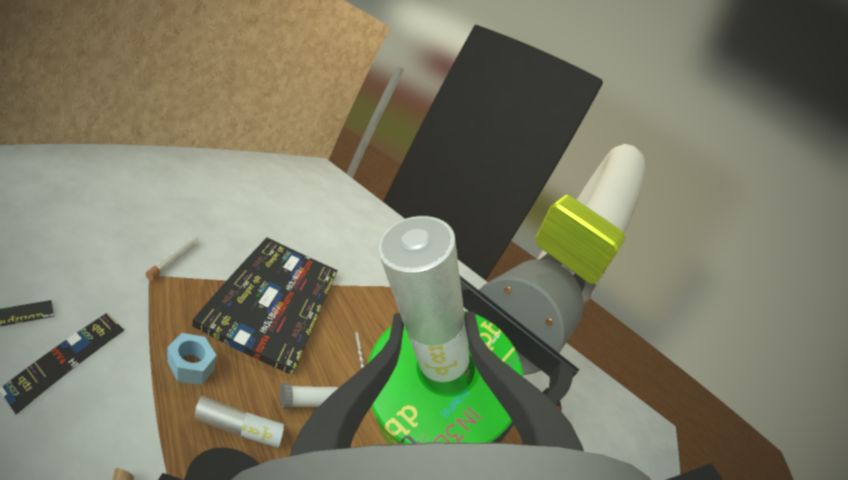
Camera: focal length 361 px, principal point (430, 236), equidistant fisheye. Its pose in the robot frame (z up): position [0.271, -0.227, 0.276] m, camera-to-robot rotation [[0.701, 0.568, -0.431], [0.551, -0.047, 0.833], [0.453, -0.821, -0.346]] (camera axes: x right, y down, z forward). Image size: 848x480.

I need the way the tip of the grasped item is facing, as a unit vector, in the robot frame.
[0.21, 0.61, -0.76]
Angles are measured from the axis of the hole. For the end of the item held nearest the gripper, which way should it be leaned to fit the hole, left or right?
right
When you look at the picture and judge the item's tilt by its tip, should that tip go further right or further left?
The tip should go further left.
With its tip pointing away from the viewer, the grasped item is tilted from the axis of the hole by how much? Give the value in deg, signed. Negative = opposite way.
-2
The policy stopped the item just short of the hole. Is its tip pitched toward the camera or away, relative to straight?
Its tip is pitched toward the camera.
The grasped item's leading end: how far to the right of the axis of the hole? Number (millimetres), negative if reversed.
-3
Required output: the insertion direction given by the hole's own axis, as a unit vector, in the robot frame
[0.00, 0.57, -0.82]
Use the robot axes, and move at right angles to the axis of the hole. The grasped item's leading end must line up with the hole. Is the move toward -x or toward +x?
+x
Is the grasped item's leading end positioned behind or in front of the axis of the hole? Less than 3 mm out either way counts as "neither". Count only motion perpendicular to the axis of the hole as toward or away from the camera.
neither
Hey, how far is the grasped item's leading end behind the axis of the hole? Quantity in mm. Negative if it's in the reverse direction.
0
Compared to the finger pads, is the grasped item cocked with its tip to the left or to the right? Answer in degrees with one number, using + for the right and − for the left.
7
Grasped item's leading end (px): (444, 359)
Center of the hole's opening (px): (448, 366)
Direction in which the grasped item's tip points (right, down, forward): [0.14, 0.72, 0.69]
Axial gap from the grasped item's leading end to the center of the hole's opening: 6 mm
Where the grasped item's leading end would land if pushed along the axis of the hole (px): (442, 364)
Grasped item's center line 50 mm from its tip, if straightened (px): (459, 299)
